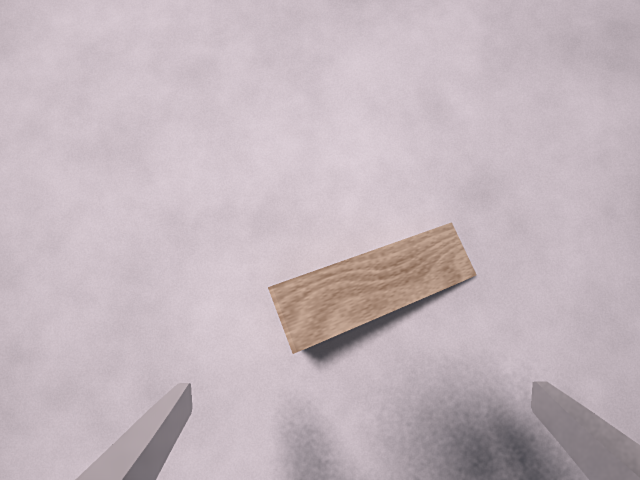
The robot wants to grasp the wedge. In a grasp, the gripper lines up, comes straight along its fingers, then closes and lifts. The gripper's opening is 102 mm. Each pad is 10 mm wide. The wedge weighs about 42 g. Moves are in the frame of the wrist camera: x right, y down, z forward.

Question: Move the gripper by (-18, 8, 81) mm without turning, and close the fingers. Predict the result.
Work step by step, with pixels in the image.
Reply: Open fingertips: (205, 350) and (411, 348)
Their height above the table: 16 mm
Way in: clear.
The fingers overlap it by 14 mm from their tips.
They only catch its edge, so the first finger pushes it aside.
Answer: A finger catches its edge, and pushes it aside.
